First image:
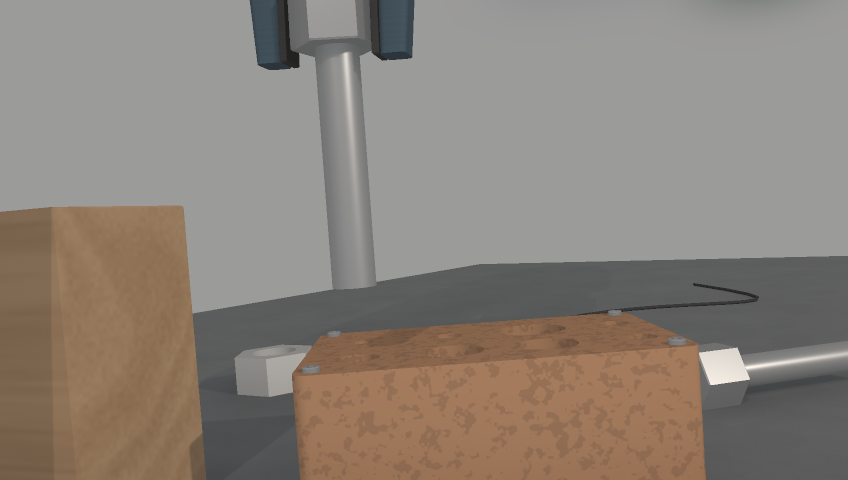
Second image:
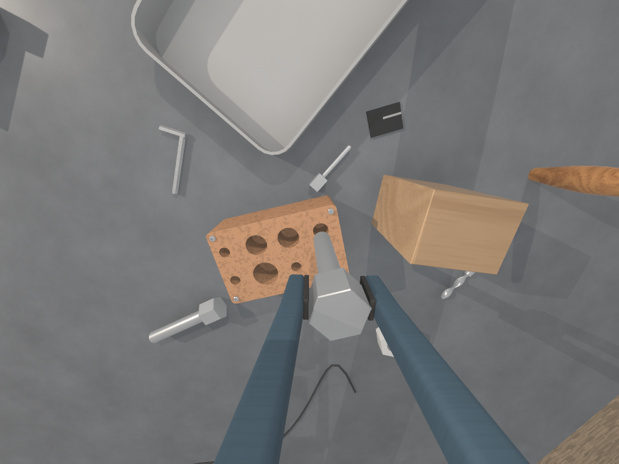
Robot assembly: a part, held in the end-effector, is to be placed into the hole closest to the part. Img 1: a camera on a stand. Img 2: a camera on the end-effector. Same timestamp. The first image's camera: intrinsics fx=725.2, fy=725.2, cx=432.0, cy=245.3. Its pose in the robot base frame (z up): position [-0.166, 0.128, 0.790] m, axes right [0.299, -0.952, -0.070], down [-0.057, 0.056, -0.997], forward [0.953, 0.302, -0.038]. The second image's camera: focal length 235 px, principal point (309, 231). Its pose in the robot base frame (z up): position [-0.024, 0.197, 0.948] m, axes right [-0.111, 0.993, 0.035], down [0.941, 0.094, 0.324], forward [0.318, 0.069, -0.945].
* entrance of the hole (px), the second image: (320, 230)
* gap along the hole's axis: 22.6 mm
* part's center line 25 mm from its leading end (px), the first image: (348, 206)
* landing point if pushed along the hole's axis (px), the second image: (319, 230)
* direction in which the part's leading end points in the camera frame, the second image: [-0.04, -0.32, 0.95]
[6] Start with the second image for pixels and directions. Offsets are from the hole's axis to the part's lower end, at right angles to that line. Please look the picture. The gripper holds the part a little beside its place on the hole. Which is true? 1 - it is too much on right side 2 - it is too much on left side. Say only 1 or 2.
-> 2
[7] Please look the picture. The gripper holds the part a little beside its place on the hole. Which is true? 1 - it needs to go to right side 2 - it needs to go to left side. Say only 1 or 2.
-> 1
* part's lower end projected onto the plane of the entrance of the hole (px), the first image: (359, 358)
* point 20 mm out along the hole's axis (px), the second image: (322, 238)
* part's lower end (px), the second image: (321, 239)
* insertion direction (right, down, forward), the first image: [0.07, 1.00, 0.04]
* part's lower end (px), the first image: (354, 286)
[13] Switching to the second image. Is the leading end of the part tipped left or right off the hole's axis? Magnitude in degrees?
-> 0.0 deg
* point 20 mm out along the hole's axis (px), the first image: (352, 295)
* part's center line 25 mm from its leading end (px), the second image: (324, 252)
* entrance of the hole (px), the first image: (357, 358)
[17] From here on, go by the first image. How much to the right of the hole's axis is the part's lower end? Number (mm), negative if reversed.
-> 0.8
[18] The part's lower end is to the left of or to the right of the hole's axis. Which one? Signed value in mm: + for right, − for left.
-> 0.8
